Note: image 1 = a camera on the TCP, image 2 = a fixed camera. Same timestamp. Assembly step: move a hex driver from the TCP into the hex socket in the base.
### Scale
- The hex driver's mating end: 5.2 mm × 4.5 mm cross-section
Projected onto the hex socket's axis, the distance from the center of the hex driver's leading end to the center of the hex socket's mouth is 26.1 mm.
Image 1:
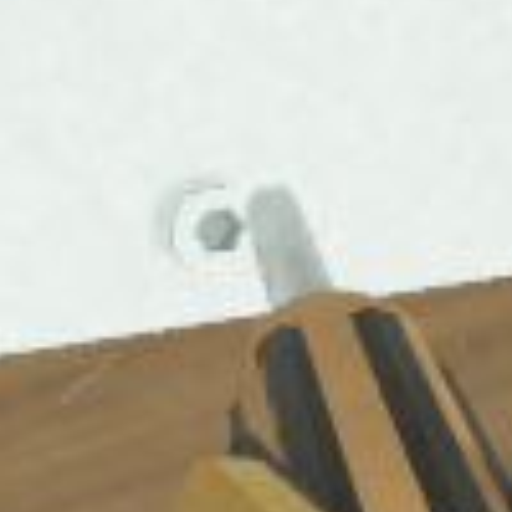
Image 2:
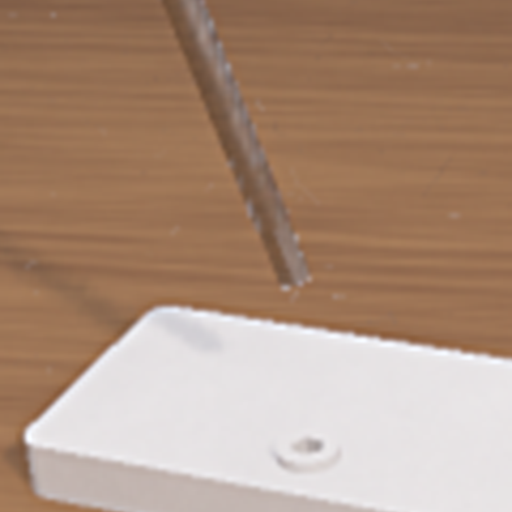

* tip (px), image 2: (295, 279)

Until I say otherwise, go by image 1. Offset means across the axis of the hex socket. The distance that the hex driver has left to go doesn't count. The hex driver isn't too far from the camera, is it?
No, it isn't.
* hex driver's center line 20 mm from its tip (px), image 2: (248, 163)
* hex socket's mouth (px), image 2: (307, 445)

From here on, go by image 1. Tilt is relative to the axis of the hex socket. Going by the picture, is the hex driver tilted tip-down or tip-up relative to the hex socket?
tip-up

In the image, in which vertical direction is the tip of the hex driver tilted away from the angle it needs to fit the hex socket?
Up
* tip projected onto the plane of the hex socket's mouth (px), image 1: (199, 201)
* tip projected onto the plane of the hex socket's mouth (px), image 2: (306, 431)

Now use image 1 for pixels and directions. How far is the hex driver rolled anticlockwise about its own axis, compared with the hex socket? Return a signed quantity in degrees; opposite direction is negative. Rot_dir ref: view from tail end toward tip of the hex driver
-2

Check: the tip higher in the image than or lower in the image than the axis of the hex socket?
higher
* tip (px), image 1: (270, 207)
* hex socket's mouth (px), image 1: (219, 230)

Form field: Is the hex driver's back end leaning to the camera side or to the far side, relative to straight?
The back end leans 9° to the camera side.

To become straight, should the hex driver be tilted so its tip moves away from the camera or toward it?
It should be tilted so its tip moves toward the camera.
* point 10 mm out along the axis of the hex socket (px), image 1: (245, 234)
